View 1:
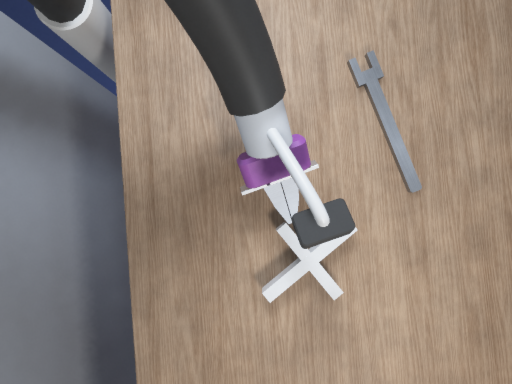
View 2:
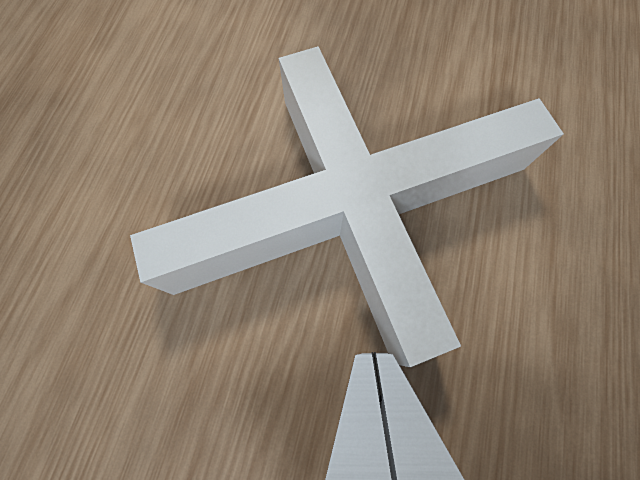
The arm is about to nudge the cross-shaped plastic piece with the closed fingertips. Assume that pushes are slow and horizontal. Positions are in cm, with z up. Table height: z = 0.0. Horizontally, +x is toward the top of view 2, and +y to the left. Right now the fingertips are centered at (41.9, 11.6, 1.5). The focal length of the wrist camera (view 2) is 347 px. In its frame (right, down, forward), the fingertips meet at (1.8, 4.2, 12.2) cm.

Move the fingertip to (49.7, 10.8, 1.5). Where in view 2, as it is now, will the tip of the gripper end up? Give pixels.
(382, 163)

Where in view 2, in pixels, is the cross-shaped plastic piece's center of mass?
(353, 198)

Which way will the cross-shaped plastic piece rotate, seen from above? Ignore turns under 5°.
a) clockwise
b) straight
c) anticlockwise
c

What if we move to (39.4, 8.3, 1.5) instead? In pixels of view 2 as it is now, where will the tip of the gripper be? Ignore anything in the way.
(474, 440)

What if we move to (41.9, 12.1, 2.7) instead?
(360, 360)
